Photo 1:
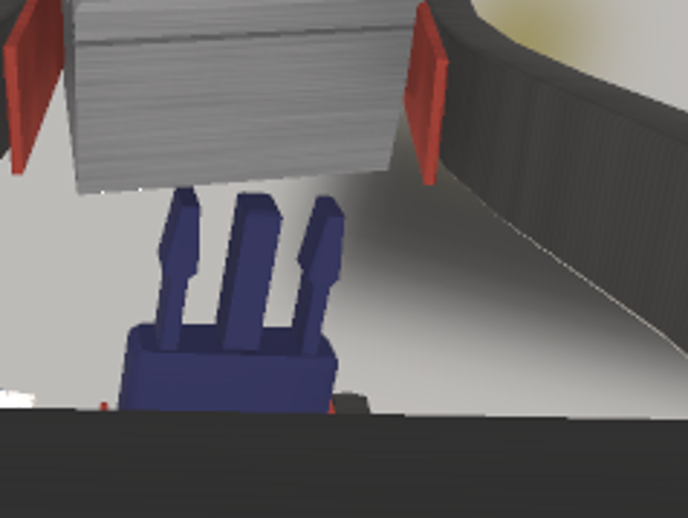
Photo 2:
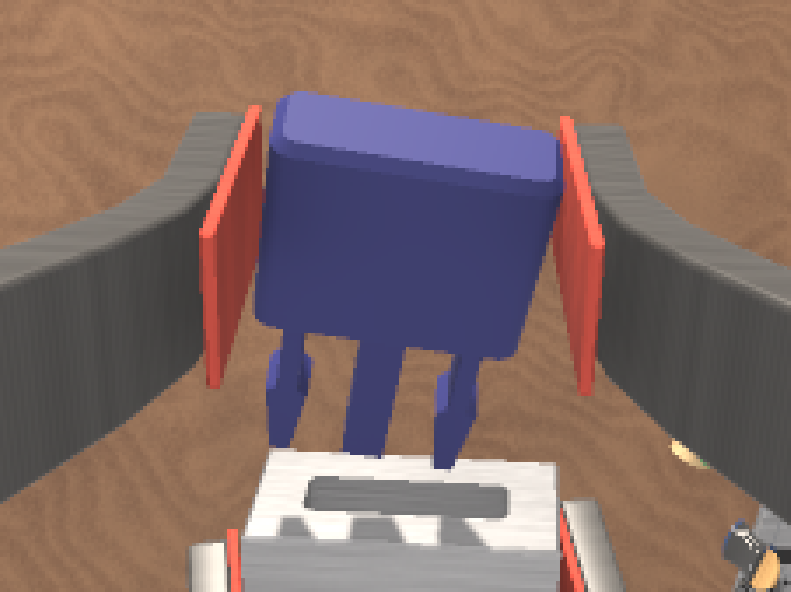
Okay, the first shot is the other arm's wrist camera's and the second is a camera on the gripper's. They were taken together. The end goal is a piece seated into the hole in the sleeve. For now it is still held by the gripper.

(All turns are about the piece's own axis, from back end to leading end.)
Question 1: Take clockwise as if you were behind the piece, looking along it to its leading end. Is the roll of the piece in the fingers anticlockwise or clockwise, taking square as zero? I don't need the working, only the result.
Clockwise
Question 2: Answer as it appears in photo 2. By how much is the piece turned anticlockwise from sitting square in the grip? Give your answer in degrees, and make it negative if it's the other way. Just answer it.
-2
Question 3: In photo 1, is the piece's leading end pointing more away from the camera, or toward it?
Toward
